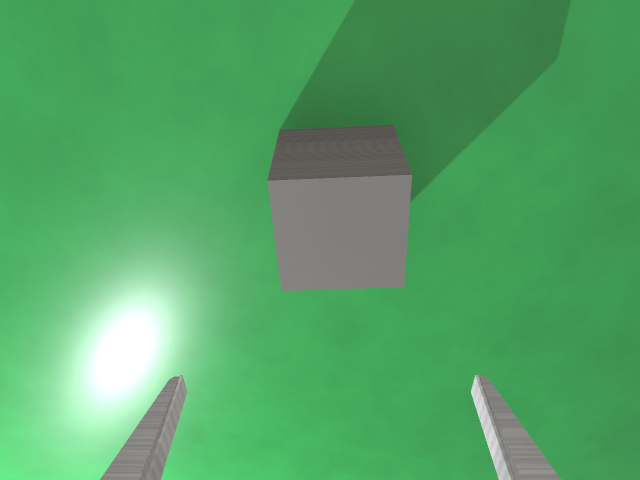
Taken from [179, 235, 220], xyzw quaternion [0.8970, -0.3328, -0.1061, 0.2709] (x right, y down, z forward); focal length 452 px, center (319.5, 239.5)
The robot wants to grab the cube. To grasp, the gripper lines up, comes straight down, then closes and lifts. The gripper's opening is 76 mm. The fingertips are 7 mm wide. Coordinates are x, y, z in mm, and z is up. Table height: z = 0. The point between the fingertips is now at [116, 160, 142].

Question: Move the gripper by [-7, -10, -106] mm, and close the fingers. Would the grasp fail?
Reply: No.
